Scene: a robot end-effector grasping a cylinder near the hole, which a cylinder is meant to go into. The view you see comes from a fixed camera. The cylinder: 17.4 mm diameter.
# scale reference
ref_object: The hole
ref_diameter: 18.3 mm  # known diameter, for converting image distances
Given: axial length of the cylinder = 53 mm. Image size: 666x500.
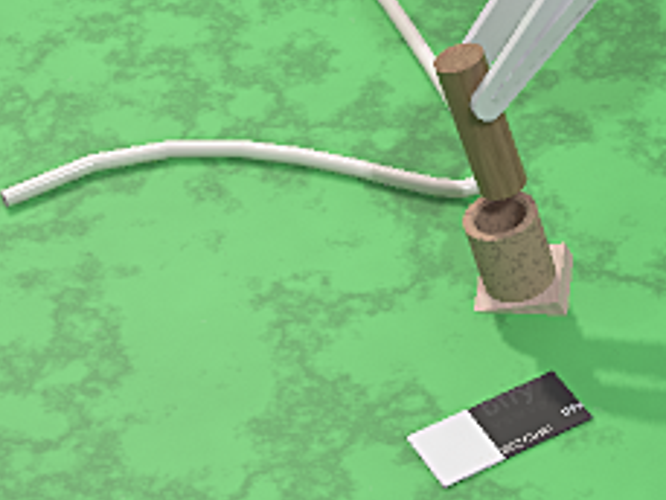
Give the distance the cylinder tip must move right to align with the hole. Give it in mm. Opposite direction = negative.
-4.4
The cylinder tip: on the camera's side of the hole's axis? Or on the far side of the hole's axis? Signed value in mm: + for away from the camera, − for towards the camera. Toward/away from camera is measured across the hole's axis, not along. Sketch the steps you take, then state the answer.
Tip at (503, 184), hole at (499, 214)
Gap along the axis ≈ 5.2 mm
Pushed straight in, it lands at (506, 195)
Its miss has a component of 15.3 px away from the camera
Scale that way ≈ 1.82 px/mm
Offset = 15.3 / 1.82 = 8.4 mm
Answer: +8.4
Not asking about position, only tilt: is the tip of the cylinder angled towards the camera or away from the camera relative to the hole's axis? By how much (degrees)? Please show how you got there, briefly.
If it were straight, the cylinder would be seen about 52° from end-on
It's seen about 57° from end-on
Its tail end leans 57 - 52 = 5° away from the camera, so its tip points towards the camera
Answer: towards, 5 degrees
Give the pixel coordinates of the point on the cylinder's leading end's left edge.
(479, 192)
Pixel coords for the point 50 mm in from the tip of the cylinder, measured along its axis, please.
(461, 65)
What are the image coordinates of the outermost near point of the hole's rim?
(504, 230)
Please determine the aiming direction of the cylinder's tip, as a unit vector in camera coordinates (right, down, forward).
[0.27, 0.74, 0.61]
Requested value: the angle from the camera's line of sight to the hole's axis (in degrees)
51 degrees
